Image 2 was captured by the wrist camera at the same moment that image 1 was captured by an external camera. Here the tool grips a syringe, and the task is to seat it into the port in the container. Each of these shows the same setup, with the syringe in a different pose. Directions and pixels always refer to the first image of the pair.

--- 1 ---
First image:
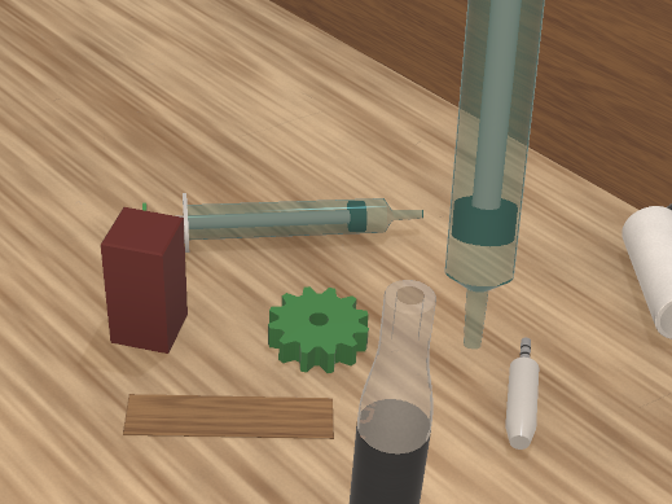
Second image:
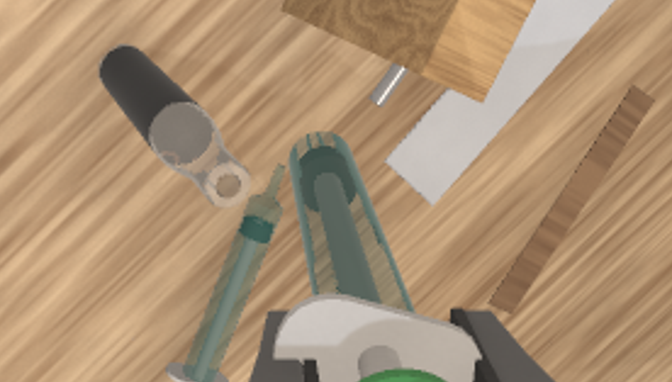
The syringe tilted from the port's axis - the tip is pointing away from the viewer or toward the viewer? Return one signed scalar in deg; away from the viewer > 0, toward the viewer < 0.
-18

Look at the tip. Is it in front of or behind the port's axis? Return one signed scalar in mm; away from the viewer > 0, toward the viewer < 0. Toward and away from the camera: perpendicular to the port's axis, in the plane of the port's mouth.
-16
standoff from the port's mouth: 3 mm

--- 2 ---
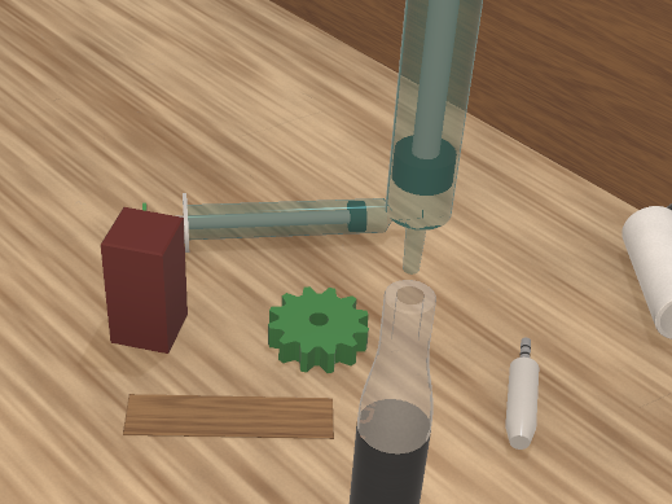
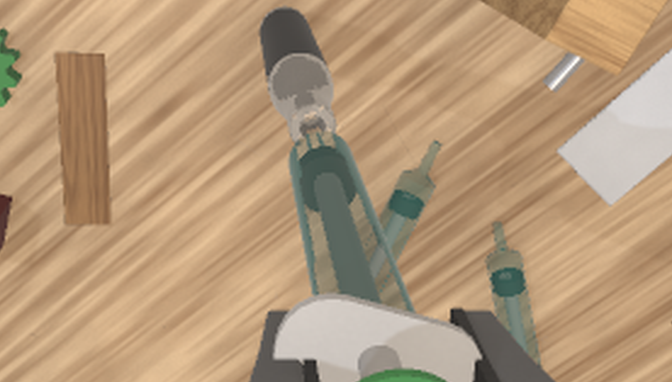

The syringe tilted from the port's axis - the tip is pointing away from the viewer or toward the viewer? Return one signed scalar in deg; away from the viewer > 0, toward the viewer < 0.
0

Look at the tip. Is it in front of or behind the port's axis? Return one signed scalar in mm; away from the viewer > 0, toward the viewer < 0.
0
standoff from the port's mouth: 7 mm

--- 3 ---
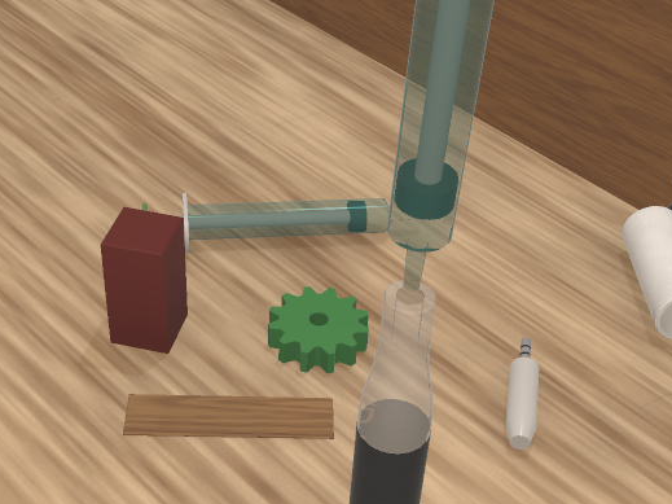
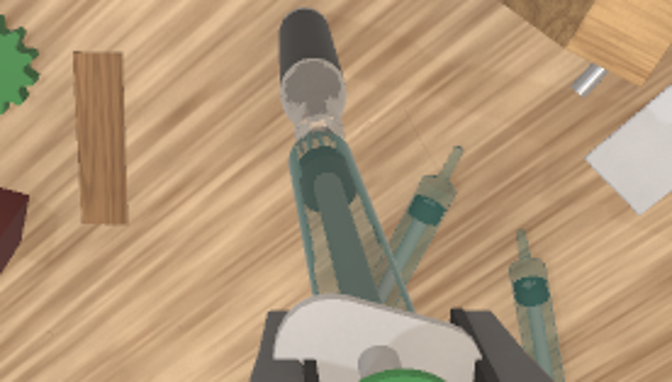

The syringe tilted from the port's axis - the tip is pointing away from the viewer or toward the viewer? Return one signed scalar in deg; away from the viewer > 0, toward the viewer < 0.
3

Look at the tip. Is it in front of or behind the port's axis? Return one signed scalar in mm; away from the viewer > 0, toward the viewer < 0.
1
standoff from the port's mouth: 1 mm

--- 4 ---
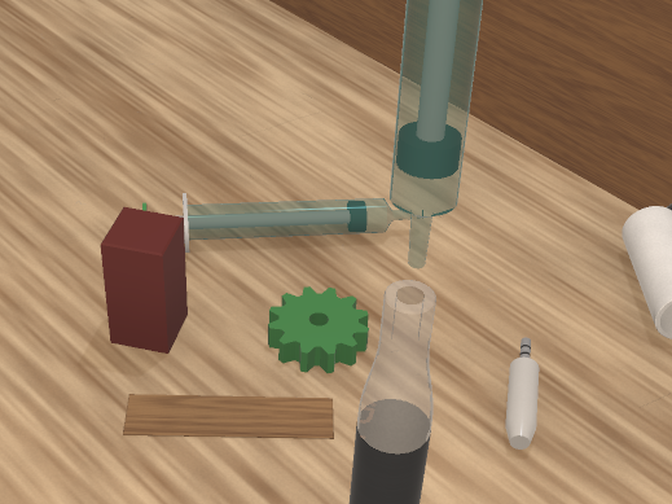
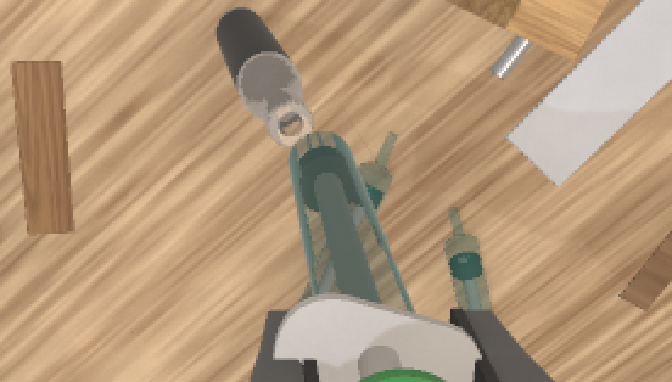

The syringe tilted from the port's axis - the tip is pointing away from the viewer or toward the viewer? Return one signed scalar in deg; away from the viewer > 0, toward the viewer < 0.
-5

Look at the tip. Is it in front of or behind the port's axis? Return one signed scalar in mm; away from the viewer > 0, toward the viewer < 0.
-3
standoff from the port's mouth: 11 mm
